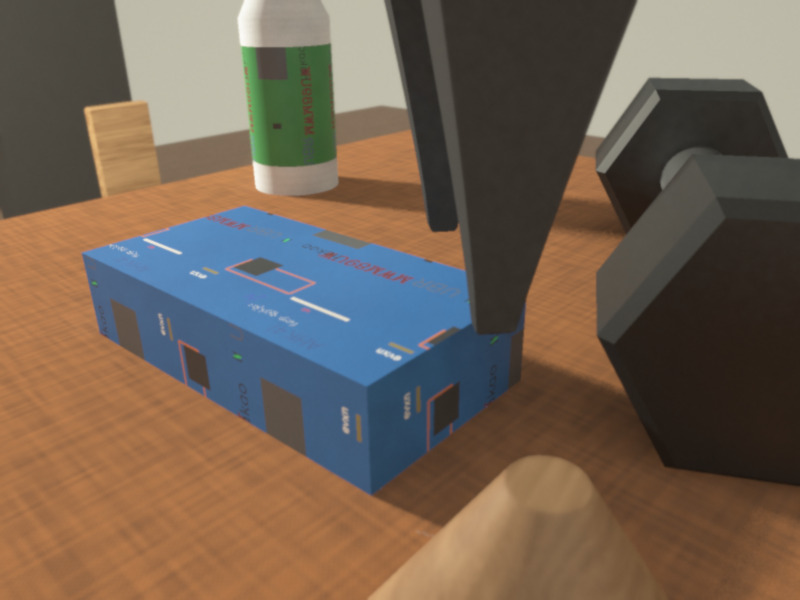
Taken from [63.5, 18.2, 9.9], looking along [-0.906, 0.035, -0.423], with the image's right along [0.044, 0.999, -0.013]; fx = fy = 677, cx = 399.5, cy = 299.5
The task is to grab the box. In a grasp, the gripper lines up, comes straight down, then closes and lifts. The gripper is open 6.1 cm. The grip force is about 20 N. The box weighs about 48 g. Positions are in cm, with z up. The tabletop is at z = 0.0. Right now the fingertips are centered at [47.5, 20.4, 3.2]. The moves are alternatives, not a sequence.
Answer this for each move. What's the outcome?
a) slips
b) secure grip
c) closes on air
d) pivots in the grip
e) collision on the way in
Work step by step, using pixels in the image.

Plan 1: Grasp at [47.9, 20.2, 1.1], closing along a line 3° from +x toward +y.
Open fingertips: [437, 299] and [480, 412]
Their height above the table: 1.1 cm
Way in: clear.
The fingers overlap it by 1.6 cm from their tips.
They meet a corner or a slope.
That's too steep for friction to hold.
Answer: a

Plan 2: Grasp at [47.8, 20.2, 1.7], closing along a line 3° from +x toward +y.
Open fingertips: [437, 280] and [480, 389]
Their height above the table: 1.7 cm
Way in: clear.
The fingers overlap it by 1.0 cm from their tips.
They meet a corner or a slope.
That's too steep for friction to hold.
Answer: a
